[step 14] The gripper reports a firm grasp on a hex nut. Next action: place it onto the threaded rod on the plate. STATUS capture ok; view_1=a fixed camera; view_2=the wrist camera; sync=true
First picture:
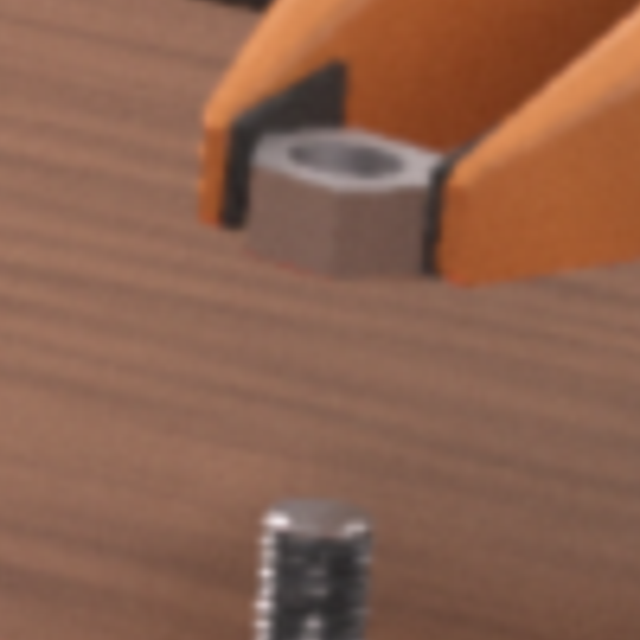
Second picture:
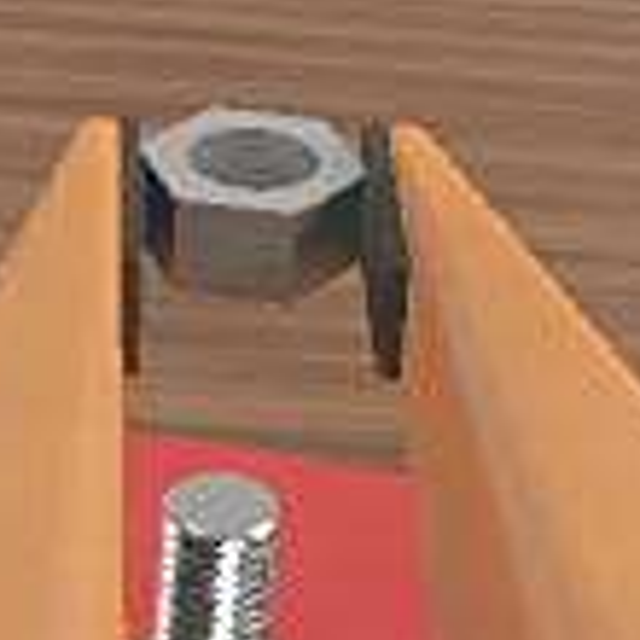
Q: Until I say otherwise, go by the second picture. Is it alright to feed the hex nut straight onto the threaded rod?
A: Yes. It's lined up and straight, so guide it straight on.

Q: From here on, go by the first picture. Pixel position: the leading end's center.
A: [338, 252]

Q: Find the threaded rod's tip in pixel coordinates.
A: [320, 514]

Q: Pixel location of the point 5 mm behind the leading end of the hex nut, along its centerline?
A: [345, 184]

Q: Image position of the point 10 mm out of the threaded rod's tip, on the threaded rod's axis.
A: [330, 380]

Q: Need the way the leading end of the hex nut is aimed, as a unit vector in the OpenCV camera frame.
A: [-0.12, 0.90, 0.42]

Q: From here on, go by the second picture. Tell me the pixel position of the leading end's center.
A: [246, 252]

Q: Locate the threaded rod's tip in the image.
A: [223, 503]

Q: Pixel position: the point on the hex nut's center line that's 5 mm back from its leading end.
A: [251, 183]

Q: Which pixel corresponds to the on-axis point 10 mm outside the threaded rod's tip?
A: [234, 378]

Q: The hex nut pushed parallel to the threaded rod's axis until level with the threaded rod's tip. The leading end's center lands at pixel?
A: [223, 502]

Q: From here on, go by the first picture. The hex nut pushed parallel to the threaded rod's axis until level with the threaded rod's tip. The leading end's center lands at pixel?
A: [319, 514]
